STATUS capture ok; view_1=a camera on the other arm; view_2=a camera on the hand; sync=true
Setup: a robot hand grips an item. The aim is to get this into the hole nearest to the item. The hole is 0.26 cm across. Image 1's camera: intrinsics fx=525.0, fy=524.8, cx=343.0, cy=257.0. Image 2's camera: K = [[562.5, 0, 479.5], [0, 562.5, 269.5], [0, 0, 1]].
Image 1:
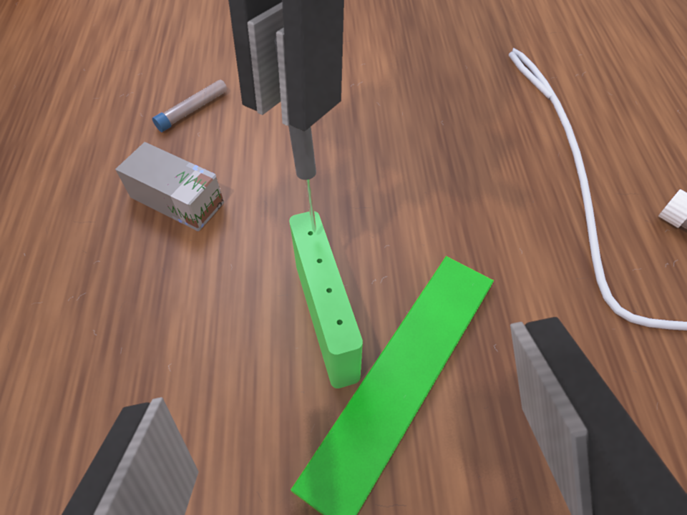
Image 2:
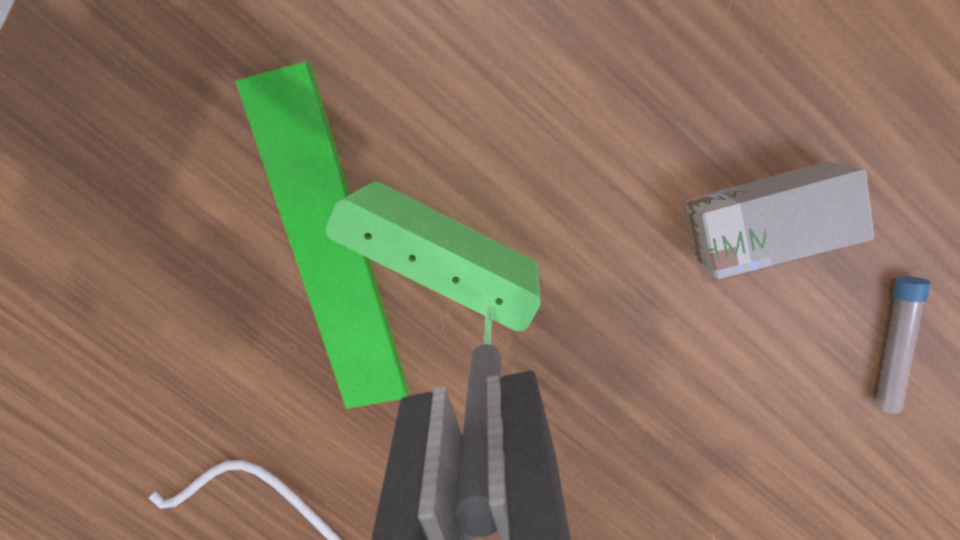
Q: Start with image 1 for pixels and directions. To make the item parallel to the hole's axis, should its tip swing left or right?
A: left
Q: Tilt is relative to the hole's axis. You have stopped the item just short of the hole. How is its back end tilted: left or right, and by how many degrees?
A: Left, 2°
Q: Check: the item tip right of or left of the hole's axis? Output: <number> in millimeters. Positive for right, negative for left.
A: 2.0
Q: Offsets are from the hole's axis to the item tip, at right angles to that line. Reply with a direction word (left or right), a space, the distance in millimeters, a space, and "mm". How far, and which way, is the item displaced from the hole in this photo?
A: right 2.0 mm
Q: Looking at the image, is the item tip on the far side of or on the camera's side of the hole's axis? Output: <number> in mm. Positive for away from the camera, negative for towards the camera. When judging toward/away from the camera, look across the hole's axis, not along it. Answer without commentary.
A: -2.5
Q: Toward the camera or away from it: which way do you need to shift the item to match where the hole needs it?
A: Away
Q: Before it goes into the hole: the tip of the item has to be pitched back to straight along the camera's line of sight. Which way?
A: Away from the lens
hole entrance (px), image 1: x=310, y=233
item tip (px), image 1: x=314, y=232
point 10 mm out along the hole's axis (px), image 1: x=309, y=220
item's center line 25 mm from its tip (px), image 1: x=309, y=197
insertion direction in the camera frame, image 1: [0.00, 0.55, 0.84]
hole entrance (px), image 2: x=499, y=301
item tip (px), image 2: x=488, y=305
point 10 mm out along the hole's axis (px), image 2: x=497, y=312
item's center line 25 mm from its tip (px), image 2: x=487, y=335
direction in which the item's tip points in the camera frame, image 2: [0.03, -0.29, 0.96]
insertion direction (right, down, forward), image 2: [0.08, -0.29, 0.95]
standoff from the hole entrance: 3.7 mm
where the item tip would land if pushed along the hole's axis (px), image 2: x=489, y=301
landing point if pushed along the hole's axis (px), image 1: x=315, y=237
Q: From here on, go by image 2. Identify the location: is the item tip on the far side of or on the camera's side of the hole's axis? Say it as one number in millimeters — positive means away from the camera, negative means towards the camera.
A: 0.6
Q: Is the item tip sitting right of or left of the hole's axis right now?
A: left
